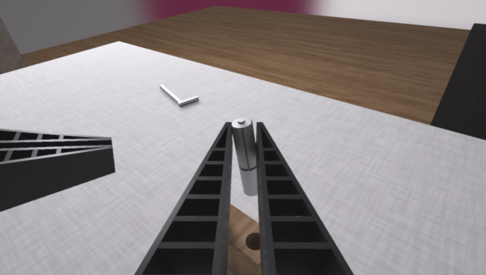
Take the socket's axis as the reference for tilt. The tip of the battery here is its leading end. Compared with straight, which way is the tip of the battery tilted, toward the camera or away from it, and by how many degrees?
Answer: Toward the camera, 3°

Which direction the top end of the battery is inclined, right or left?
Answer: It is inclined to the left.

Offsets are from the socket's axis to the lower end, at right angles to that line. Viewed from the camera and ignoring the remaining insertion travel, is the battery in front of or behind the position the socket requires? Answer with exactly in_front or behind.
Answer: behind

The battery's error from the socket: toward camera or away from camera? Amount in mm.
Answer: Away from camera, 6.9 mm.
